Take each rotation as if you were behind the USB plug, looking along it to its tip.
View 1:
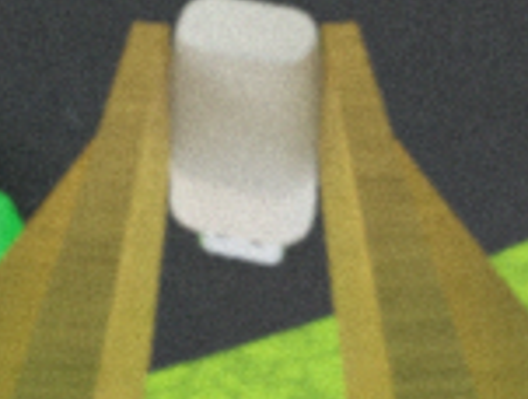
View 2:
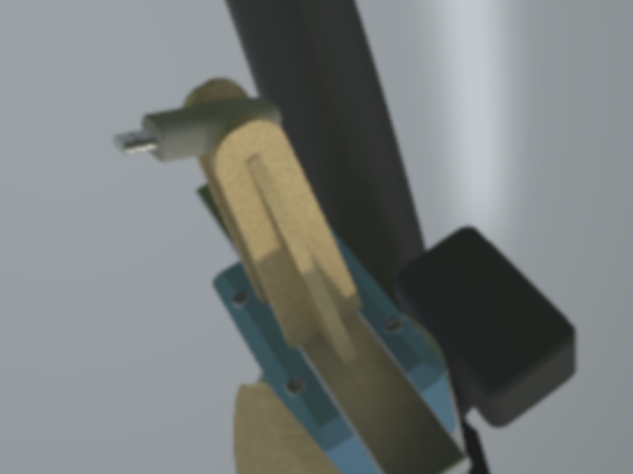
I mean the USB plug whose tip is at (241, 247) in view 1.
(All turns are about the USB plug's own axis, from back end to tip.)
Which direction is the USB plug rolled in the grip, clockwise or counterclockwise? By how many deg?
14° clockwise
